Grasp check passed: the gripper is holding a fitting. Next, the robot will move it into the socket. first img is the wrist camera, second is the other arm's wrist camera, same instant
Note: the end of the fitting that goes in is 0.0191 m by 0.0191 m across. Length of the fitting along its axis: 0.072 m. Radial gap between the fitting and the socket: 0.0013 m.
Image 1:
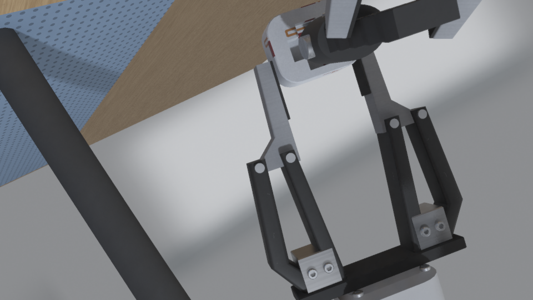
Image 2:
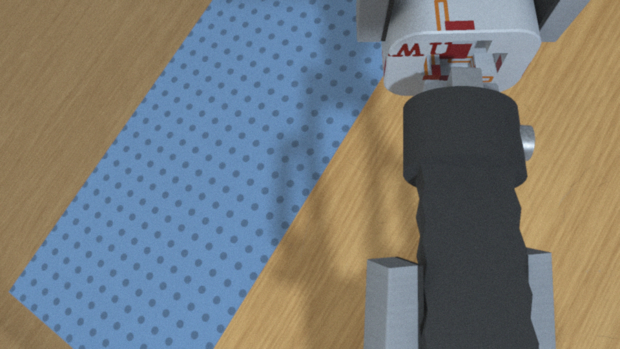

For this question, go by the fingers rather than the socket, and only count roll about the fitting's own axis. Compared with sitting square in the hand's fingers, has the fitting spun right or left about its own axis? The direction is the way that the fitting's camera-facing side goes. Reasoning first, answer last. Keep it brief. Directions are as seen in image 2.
Across its tip, its midline runs from (424, 88) to (492, 91)
Square in the fingers, that would run from (427, 81) to (487, 98)
So it's rolled about 19° left
Final answer: Left
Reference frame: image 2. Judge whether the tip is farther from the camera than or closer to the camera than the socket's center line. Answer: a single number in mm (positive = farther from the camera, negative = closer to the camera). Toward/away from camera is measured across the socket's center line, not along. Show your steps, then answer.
Image 2: tip at (458, 90), socket at (462, 64)
Image 1: tip at (324, 40), socket at (313, 43)
Let g be the gap along the axis, d the offset away from image 2's camera, and s the offset to the right in image 2
s ≈ -2.1 mm
In image 2 it looks 6.5 mm out along the axis: 0.85 g + 0.53 d = 6.5
In image 1 it looks 2.1 mm across the axis (down is positive): -1.0 d - 0.09 s = 2.1
Solving: g = 8.8 mm, d = -1.9 mm
Final answer: -1.9
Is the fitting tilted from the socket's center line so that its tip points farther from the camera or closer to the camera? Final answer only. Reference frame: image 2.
Farther
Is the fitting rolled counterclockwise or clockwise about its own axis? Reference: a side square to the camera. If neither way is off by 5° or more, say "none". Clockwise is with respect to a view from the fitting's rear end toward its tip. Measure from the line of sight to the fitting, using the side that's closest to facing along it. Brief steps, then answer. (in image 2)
Across its tip, its midline runs from (424, 88) to (492, 91)
Square to the camera, that would run from (423, 93) to (493, 86)
So it's rolled about 15° clockwise
Final answer: Clockwise
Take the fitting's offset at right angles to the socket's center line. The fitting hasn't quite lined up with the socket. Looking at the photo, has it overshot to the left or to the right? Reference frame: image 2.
It has overshot to the left.
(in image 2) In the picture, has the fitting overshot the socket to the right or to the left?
It has overshot to the left.
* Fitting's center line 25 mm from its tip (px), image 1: (350, 33)
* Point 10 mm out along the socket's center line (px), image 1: (318, 38)
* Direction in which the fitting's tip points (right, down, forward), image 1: [-0.28, -0.13, 0.95]
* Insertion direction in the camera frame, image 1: [-0.15, -0.02, 0.99]
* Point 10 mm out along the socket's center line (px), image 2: (466, 95)
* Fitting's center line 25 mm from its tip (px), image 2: (463, 169)
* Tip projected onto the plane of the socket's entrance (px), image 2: (454, 62)
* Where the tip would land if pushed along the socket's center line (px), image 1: (319, 44)
